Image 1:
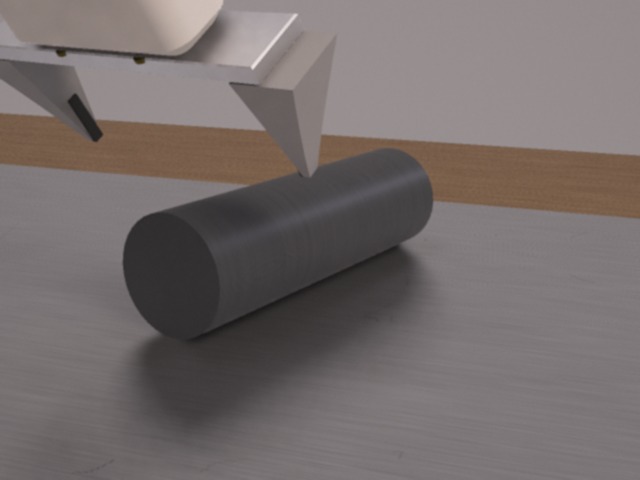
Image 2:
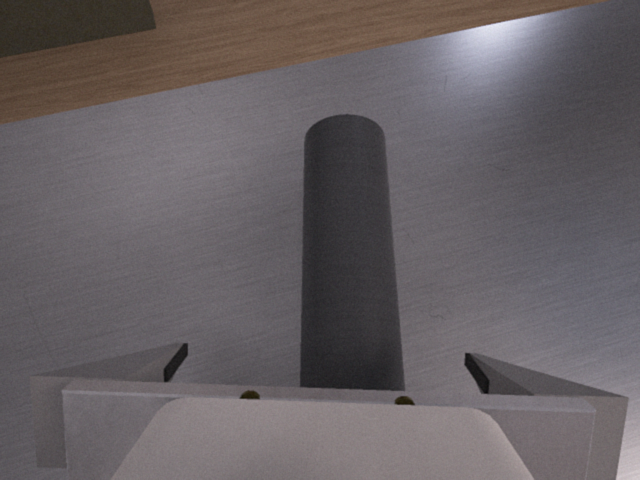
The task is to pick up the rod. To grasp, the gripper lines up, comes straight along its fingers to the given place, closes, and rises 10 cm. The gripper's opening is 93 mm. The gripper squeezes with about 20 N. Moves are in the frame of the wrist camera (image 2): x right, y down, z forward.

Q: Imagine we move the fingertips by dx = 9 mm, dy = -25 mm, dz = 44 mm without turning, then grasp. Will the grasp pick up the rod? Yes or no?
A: Yes
